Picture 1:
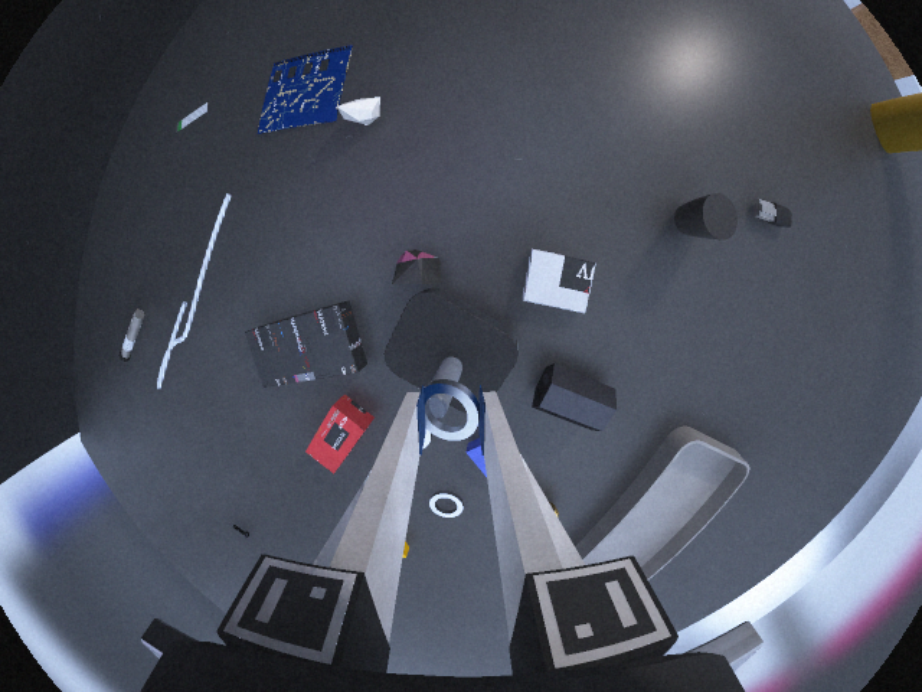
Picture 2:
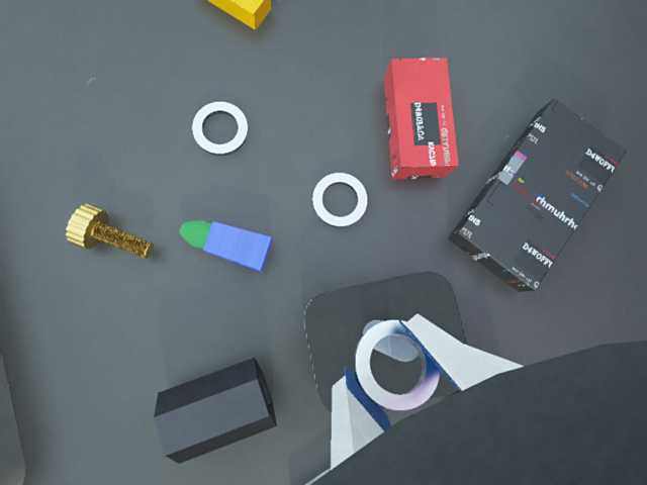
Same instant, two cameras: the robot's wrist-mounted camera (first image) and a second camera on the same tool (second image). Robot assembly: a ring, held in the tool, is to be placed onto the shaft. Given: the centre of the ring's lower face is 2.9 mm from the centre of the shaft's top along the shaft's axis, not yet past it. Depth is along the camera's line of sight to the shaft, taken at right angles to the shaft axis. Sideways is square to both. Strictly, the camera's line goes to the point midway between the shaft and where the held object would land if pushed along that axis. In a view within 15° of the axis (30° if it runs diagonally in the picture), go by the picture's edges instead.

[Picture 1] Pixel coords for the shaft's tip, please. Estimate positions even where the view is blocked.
(432, 408)

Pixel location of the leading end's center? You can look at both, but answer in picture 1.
(449, 408)

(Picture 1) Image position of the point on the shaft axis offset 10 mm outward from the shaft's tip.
(427, 420)

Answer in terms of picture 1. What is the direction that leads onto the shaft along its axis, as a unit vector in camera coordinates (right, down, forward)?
[0.13, -0.28, 0.95]

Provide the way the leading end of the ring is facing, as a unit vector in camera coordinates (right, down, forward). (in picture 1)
[0.32, -0.36, 0.88]

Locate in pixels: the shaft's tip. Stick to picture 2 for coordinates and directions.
(405, 342)

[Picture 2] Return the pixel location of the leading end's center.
(394, 364)

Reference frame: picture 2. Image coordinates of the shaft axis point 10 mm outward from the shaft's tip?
(413, 344)

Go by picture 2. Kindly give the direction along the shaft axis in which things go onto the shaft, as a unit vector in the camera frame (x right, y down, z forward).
[-0.07, 0.15, 0.99]

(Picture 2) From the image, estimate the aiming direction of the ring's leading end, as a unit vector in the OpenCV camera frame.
[-0.15, 0.34, 0.93]

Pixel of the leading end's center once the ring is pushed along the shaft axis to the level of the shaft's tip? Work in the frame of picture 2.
(392, 363)

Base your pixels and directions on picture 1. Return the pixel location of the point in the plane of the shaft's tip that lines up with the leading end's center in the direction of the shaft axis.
(450, 405)

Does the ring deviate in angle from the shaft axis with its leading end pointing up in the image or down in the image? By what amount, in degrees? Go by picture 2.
Down, 11°

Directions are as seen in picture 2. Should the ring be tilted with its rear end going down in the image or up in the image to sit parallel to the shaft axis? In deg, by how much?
Down, 11°

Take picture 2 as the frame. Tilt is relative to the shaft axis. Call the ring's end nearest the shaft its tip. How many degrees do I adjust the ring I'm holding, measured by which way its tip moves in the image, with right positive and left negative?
5°

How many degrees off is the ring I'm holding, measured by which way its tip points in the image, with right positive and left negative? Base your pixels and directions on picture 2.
-5°

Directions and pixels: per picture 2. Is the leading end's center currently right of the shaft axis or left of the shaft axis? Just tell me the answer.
Left

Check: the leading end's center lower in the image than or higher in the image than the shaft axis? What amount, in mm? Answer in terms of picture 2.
Lower, 6.6 mm

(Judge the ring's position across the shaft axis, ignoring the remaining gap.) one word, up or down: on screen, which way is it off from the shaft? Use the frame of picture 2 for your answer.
down
